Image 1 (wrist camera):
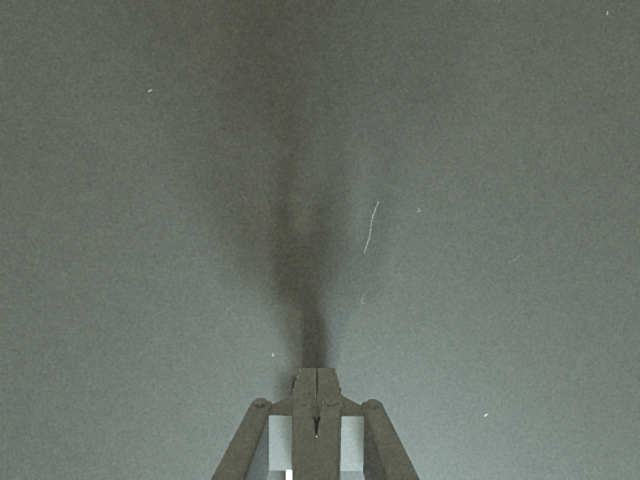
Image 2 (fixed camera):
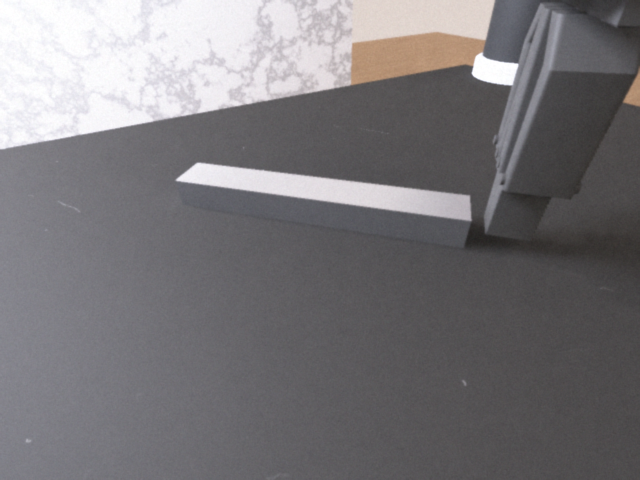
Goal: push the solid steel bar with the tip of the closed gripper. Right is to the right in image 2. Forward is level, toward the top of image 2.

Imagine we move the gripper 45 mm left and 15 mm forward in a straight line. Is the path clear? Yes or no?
No
